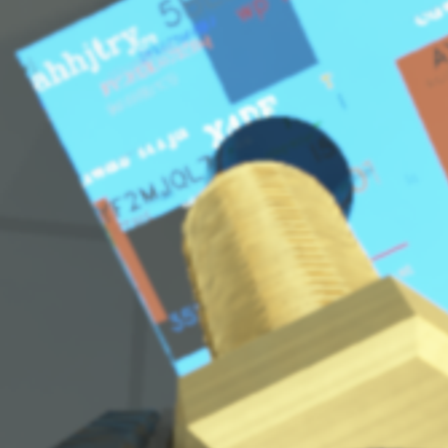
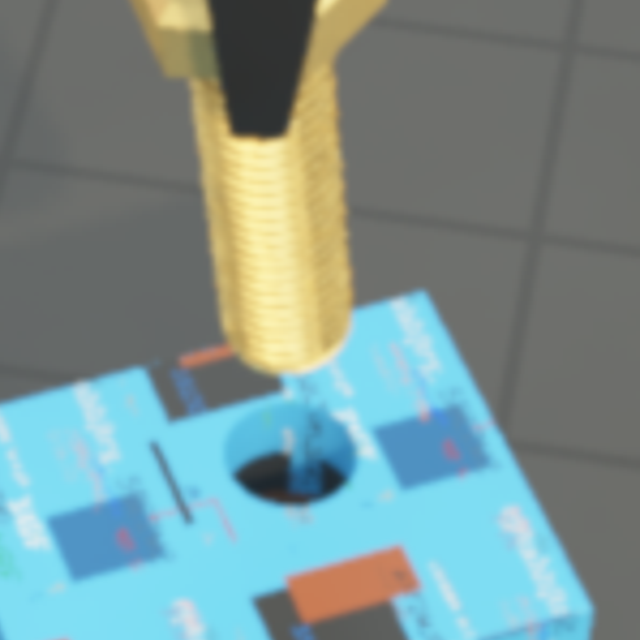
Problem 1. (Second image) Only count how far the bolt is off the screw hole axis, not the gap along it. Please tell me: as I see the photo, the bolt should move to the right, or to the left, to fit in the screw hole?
To the right

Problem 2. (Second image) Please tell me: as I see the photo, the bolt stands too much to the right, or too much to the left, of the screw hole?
Too much to the left

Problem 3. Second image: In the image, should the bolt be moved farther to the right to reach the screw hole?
Yes

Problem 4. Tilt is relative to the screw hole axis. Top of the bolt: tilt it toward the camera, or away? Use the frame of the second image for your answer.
Away

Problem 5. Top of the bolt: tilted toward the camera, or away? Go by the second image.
Toward

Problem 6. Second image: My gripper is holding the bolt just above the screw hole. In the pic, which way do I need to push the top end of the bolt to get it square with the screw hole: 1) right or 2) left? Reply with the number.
1

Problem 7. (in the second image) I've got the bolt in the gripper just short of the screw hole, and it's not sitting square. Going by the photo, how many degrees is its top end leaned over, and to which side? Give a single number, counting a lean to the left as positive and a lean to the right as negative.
5°
